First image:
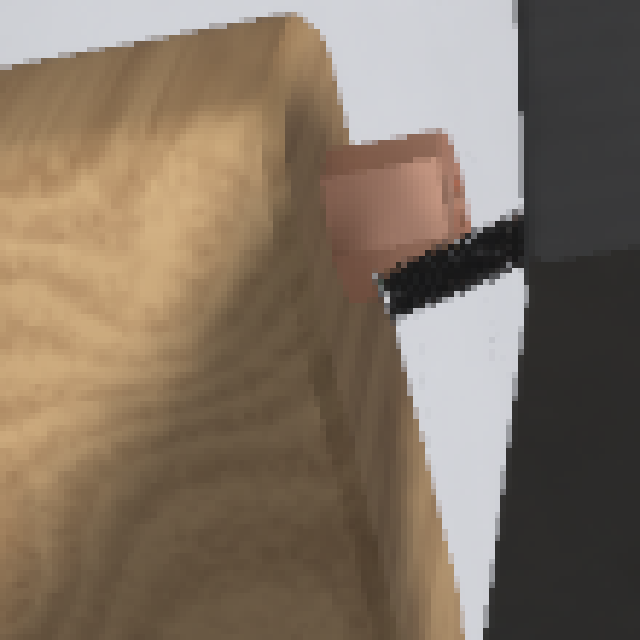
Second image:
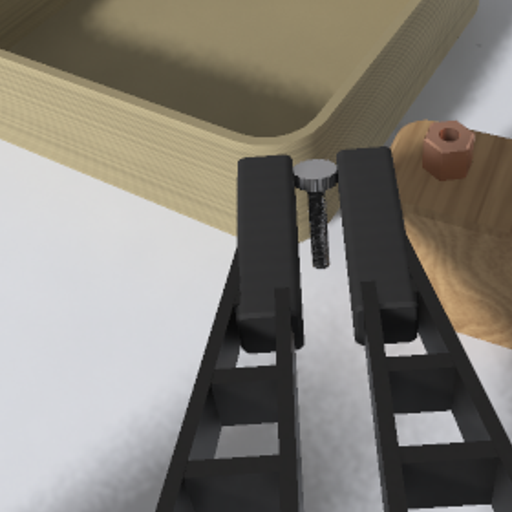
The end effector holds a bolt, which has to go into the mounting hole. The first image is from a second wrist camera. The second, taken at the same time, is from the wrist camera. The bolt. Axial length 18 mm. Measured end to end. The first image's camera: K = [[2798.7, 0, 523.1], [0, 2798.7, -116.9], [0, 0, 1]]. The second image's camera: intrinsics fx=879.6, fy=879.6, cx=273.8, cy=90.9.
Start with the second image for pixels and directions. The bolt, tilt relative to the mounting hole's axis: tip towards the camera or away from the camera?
towards
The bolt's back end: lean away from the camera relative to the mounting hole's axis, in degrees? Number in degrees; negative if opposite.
18
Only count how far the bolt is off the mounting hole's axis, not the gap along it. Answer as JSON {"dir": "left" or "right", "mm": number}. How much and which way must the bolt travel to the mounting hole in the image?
{"dir": "right", "mm": 22}
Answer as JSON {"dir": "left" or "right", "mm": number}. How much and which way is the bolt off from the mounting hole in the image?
{"dir": "left", "mm": 22}
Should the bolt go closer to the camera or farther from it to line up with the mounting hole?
Farther
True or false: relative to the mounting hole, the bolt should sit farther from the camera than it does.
True
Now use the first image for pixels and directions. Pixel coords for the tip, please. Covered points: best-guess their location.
(382, 299)
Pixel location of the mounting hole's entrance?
(459, 204)
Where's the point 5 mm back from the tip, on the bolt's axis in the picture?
(475, 258)
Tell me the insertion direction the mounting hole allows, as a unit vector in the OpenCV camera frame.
[-0.98, 0.19, 0.08]
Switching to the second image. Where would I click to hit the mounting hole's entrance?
(449, 134)
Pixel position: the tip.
(321, 265)
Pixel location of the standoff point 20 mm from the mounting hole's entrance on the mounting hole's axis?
(456, 50)
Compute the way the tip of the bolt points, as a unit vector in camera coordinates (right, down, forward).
[0.07, 0.93, 0.37]
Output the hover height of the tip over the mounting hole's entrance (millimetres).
1 mm
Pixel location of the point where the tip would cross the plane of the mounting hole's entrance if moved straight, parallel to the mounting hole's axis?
(321, 267)
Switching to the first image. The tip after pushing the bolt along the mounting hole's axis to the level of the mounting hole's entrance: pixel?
(371, 301)
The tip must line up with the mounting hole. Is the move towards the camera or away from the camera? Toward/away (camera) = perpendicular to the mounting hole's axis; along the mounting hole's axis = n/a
away
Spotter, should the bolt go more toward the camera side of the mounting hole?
No
